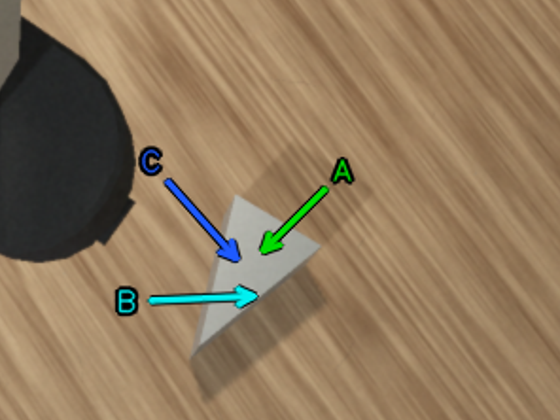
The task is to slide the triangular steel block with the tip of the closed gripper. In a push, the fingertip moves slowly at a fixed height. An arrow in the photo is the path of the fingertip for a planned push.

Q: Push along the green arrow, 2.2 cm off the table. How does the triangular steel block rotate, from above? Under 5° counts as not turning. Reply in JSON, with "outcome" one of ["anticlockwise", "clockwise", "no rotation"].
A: {"outcome": "no rotation"}
